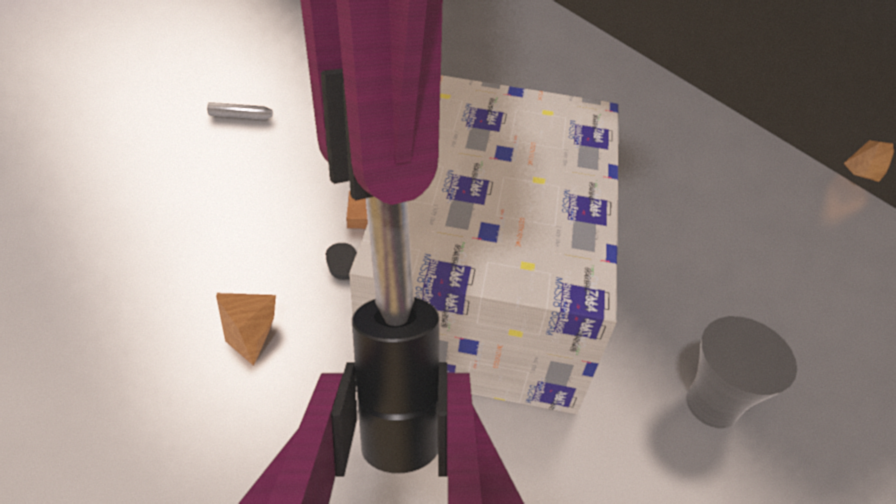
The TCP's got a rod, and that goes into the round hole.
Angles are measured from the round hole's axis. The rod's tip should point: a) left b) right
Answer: a
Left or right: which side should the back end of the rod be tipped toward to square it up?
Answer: Right
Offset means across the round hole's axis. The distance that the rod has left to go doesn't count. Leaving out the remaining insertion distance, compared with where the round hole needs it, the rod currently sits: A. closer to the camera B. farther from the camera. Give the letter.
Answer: A
